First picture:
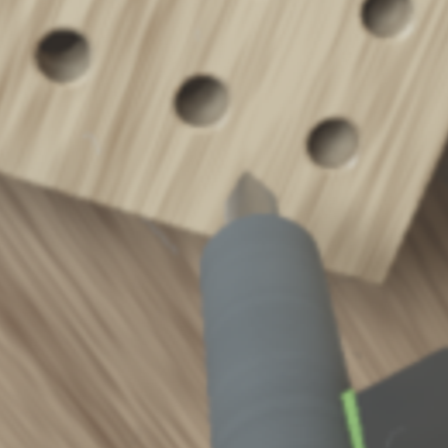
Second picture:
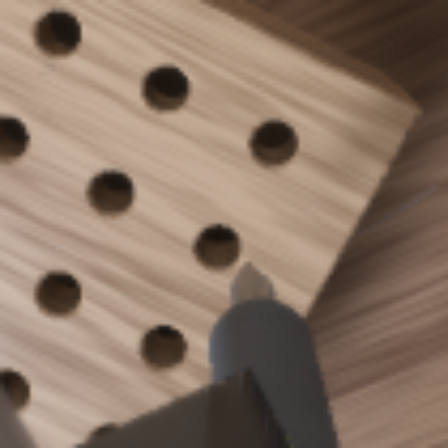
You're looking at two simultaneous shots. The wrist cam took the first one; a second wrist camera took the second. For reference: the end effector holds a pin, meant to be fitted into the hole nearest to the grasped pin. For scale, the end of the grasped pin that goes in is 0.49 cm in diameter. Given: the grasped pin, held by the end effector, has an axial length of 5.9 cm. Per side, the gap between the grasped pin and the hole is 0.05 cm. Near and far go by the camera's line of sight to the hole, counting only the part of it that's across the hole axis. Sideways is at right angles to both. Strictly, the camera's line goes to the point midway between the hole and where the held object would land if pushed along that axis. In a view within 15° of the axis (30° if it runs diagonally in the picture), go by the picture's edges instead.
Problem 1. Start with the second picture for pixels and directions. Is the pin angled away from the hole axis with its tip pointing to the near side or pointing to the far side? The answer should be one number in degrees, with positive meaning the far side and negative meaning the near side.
-8.1
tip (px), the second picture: (247, 263)
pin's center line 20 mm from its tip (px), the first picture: (261, 273)
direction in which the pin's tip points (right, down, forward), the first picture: [0.02, -0.26, 0.97]
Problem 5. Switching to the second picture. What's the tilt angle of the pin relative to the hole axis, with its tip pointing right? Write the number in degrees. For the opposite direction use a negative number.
-3.0
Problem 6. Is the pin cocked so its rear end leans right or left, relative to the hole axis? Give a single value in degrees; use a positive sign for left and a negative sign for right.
-3.0
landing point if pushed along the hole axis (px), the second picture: (246, 234)
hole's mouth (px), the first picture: (202, 103)
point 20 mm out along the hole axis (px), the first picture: (240, 170)
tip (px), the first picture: (246, 173)
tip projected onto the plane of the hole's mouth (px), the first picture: (222, 131)
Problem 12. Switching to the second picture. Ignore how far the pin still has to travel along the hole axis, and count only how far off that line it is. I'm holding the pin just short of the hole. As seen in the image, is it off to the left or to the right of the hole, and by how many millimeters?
To the right, 3.5 mm
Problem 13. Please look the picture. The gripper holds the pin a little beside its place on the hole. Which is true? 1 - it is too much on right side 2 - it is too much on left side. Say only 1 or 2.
1
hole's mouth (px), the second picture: (219, 247)
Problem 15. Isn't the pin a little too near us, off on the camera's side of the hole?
Yes
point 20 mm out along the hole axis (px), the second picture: (217, 298)
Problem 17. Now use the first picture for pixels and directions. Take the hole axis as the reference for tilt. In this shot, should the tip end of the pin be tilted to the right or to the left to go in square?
It should be tilted to the left.
